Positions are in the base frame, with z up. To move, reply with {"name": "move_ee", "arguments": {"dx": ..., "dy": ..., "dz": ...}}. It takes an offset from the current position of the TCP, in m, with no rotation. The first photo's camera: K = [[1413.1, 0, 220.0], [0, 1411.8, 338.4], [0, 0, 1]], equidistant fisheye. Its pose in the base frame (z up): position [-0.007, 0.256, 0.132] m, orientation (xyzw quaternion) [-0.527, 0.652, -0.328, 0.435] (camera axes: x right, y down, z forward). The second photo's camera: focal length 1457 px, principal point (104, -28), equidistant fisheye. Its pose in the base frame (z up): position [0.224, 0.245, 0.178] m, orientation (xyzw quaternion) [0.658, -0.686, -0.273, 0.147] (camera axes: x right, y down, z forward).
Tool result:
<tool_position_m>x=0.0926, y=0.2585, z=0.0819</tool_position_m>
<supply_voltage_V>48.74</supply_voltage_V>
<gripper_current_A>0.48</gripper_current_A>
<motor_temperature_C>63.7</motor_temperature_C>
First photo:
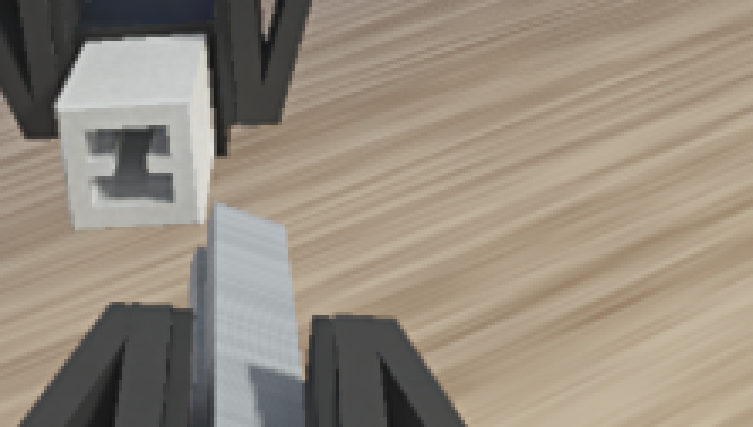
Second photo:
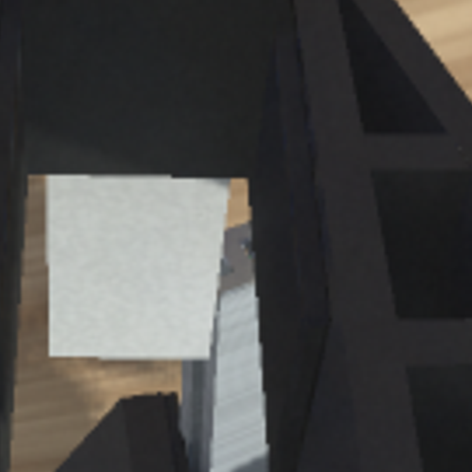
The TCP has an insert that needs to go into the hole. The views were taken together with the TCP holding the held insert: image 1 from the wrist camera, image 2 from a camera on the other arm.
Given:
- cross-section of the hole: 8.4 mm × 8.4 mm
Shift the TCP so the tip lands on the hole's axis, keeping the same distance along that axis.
{"name": "move_ee", "arguments": {"dx": 0.0007, "dy": 0.0090, "dz": 0.0093}}
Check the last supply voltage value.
48.74 V
